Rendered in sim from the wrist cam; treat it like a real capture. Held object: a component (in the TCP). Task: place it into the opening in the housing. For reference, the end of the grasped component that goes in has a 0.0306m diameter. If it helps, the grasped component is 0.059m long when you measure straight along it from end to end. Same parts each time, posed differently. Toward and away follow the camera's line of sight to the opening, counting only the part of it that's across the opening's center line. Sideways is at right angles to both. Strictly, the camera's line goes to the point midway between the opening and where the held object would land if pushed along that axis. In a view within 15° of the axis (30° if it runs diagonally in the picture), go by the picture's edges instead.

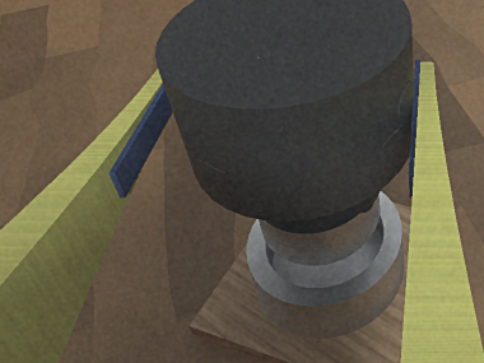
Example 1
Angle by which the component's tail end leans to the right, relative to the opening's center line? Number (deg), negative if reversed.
0
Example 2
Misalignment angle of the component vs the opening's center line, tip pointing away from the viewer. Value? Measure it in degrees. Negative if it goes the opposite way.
0
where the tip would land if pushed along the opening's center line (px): (325, 235)
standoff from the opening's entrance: 7.2 mm

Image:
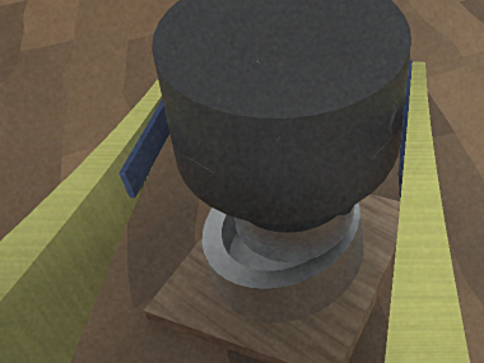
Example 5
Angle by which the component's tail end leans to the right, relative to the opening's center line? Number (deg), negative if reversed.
+6
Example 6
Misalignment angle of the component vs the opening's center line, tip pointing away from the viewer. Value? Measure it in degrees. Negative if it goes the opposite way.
+5
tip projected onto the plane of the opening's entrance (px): (297, 221)
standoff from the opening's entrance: 3.0 mm

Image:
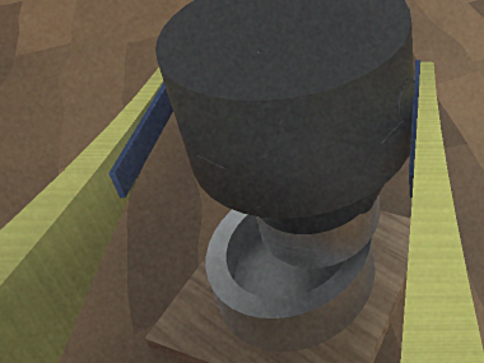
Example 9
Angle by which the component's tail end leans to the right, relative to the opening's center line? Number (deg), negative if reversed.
+1
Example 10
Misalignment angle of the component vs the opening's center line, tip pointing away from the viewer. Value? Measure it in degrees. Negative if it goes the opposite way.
-2
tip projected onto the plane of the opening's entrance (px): (322, 225)
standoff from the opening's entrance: 1.9 mm
